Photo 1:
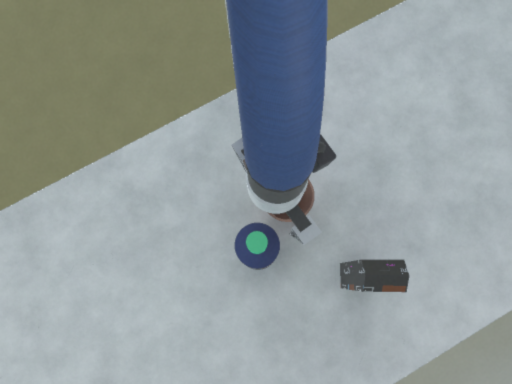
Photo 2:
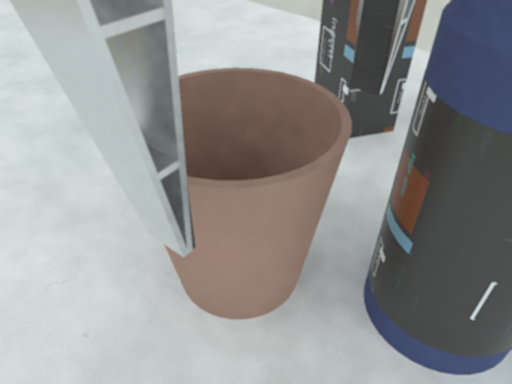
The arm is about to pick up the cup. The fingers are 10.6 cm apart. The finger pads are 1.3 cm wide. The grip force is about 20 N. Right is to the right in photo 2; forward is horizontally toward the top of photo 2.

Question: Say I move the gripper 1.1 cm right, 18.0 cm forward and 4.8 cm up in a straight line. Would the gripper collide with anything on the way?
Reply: Yes.
